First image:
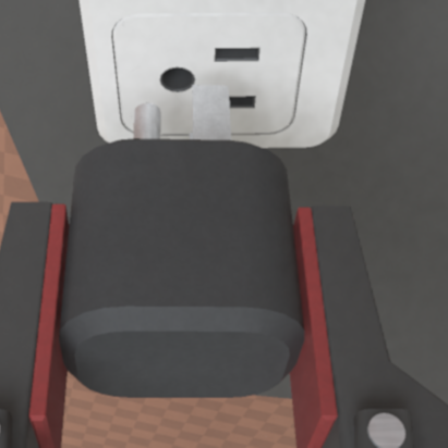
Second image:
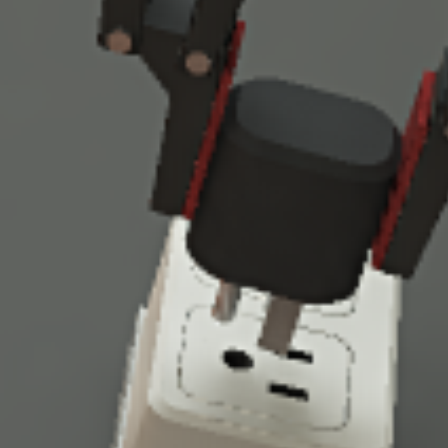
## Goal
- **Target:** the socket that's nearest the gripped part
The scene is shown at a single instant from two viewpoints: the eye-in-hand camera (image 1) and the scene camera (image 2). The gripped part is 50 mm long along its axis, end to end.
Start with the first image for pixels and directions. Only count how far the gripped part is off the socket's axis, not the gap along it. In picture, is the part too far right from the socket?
No

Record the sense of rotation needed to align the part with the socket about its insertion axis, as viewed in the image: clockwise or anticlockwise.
anticlockwise

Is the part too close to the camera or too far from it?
Too close

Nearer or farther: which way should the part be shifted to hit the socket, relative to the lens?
Farther

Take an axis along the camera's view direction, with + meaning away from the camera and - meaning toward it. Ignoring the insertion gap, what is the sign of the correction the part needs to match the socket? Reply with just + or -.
+
